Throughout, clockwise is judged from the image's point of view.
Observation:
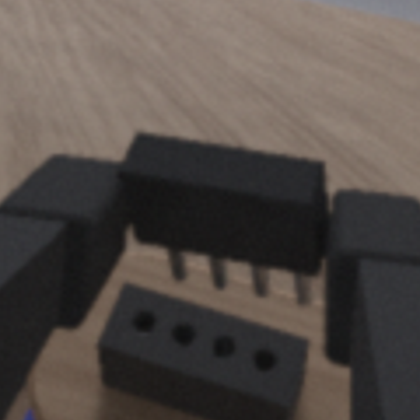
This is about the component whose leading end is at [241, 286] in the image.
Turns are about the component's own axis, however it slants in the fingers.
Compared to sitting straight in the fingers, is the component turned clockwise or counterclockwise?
clockwise

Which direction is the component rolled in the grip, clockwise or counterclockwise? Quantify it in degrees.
clockwise, 9 degrees
